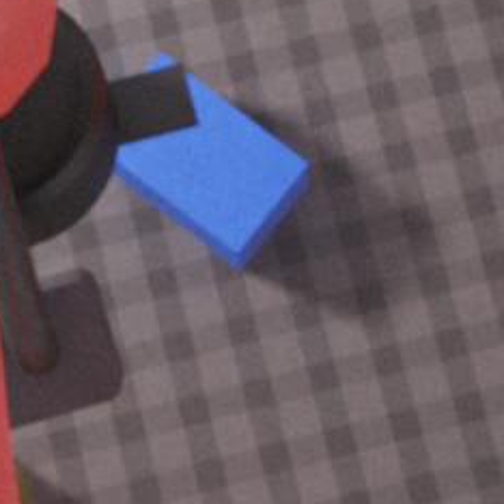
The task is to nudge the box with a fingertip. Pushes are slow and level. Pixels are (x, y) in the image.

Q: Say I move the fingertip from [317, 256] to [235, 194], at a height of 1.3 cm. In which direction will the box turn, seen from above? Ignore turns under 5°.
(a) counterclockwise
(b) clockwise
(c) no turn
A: c
